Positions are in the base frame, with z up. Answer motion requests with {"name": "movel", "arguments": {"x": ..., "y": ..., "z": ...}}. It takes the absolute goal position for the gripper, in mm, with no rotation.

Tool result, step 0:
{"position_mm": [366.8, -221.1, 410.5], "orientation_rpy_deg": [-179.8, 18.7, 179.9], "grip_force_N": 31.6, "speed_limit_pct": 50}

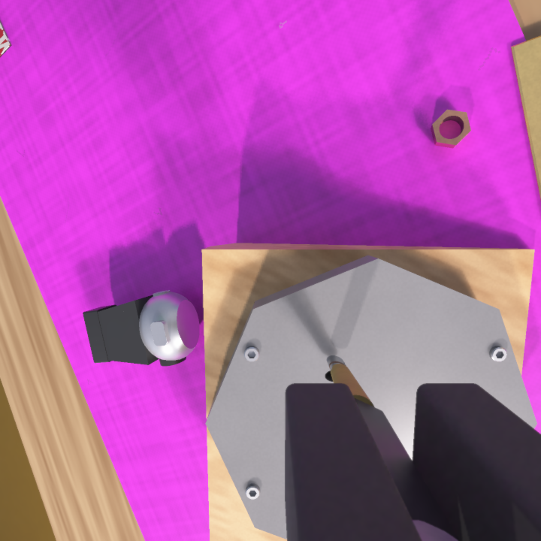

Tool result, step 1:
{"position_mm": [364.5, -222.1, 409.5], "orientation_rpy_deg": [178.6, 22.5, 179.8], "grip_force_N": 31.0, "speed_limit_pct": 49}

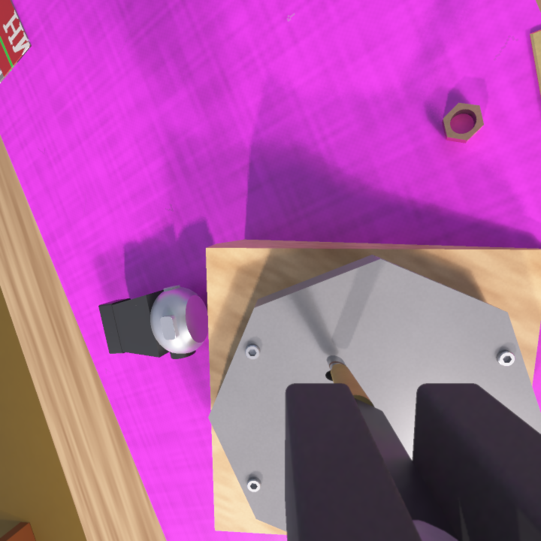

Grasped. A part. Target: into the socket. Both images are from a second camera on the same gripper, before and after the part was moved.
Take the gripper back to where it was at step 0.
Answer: {"name": "movel", "arguments": {"x": 366.8, "y": -221.1, "z": 410.5}}
